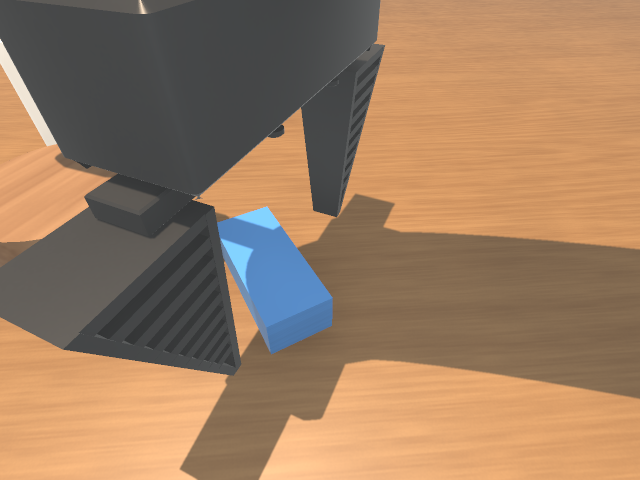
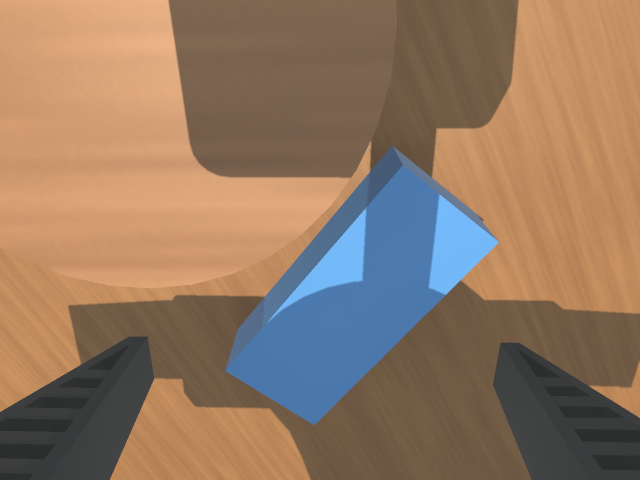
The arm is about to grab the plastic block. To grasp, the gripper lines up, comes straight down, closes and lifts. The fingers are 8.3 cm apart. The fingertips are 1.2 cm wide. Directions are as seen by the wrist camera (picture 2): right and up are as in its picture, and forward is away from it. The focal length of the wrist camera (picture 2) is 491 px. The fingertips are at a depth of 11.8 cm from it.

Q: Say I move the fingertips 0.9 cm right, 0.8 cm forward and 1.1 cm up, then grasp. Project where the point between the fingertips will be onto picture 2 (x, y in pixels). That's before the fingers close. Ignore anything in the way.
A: (358, 310)

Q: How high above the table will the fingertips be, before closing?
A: 1.0 cm

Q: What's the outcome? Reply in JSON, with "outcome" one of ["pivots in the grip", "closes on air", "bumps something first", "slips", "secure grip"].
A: {"outcome": "secure grip"}

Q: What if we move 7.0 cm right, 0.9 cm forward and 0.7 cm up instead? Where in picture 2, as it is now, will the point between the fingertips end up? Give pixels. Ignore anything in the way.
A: (595, 326)

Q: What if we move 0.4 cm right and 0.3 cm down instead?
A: (339, 371)
